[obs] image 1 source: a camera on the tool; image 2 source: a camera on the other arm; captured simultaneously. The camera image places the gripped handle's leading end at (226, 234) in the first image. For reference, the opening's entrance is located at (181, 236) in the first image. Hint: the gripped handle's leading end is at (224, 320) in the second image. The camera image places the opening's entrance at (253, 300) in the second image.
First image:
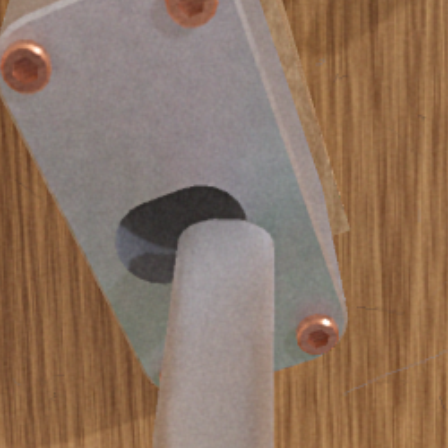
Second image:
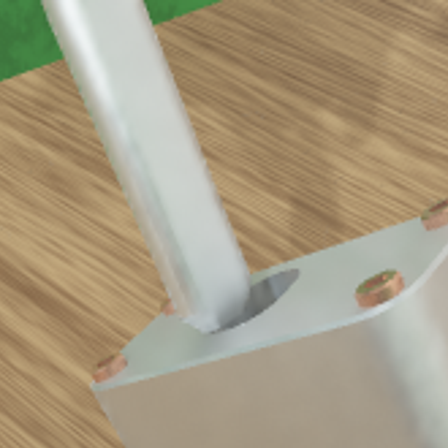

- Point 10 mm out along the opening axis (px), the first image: (181, 272)
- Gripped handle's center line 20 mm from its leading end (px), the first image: (221, 309)
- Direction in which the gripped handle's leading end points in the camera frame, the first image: [0.06, -0.68, 0.73]
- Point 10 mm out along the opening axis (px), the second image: (226, 243)
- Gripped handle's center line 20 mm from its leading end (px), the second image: (173, 197)
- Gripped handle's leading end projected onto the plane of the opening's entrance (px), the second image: (225, 322)
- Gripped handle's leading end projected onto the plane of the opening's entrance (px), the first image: (226, 232)
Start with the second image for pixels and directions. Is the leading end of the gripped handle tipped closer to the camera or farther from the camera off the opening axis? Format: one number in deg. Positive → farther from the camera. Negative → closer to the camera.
-1
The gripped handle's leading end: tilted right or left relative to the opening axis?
Left
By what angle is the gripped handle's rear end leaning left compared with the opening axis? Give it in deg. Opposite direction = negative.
-4
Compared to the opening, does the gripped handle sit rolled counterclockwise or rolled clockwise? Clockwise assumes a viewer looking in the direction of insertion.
Clockwise
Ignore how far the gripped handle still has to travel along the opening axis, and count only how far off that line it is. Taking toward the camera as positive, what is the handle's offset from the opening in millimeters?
3.7 mm
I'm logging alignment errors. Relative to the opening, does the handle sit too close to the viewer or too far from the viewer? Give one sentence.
It sits too close to the viewer.
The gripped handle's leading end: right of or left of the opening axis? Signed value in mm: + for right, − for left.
-5.5
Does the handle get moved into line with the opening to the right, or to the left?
right
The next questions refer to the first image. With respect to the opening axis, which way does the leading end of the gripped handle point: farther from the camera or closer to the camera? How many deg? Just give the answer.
1° farther
